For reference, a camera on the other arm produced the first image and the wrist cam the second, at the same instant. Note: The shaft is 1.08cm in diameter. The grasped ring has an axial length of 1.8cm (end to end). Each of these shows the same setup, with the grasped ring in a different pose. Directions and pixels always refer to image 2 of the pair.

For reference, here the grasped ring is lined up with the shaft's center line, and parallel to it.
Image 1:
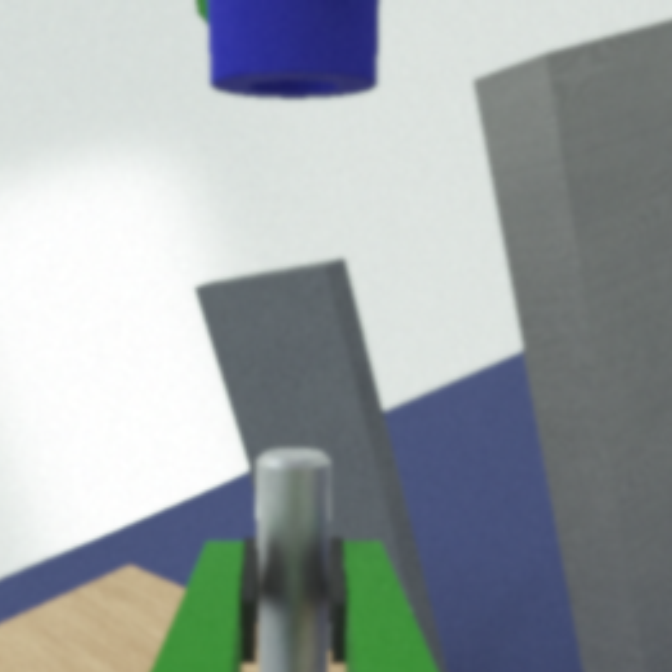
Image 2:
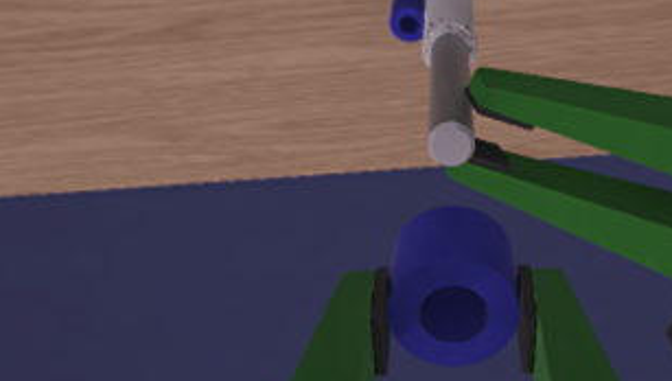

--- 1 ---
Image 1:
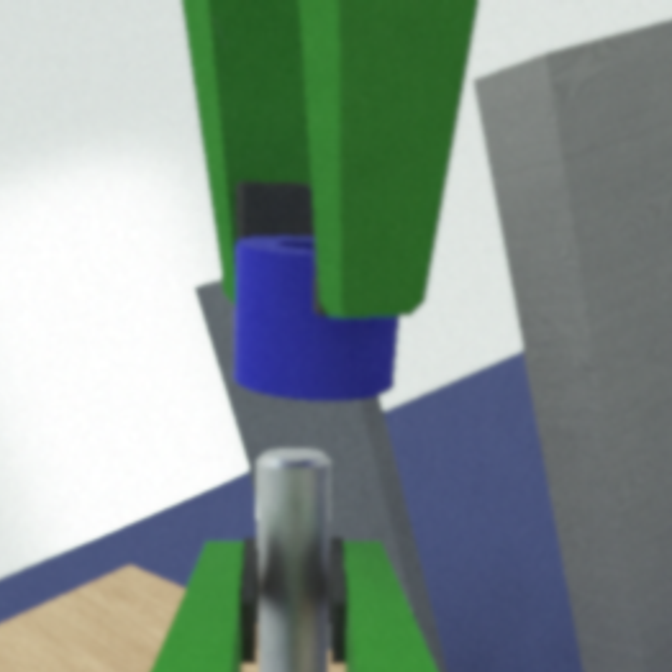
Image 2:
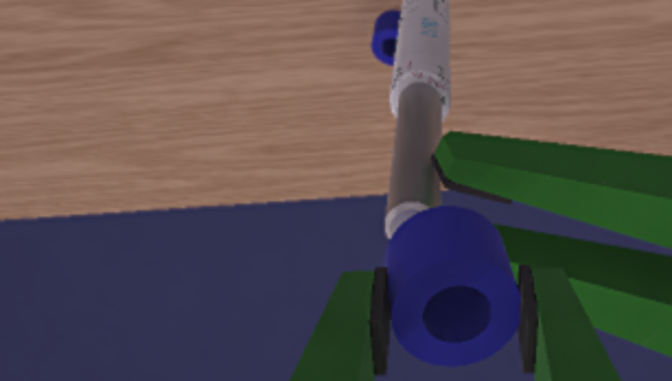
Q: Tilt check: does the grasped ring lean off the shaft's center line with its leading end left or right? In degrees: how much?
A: 7° left
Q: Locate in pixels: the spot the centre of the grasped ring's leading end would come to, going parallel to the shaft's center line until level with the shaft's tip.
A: [444, 228]
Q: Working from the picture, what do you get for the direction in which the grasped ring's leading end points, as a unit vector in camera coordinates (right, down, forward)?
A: [-0.15, -0.61, 0.78]

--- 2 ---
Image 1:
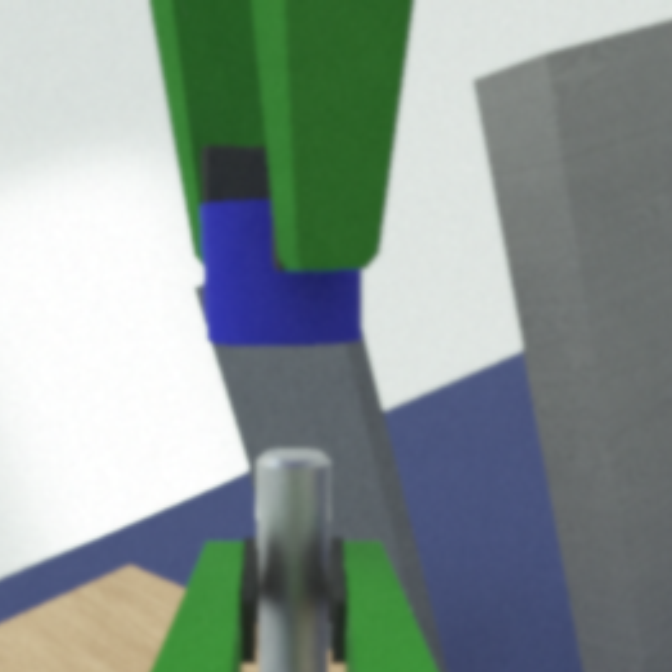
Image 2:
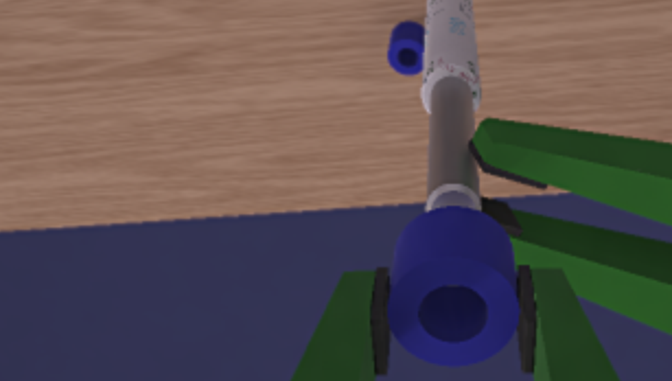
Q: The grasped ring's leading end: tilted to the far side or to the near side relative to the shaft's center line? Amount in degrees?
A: 0°
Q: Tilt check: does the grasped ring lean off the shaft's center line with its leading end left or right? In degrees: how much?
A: 1° right
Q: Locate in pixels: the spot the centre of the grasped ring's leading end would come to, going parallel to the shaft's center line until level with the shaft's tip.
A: [453, 217]
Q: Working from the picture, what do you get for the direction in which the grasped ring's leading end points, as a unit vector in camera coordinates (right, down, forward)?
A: [-0.01, -0.60, 0.80]
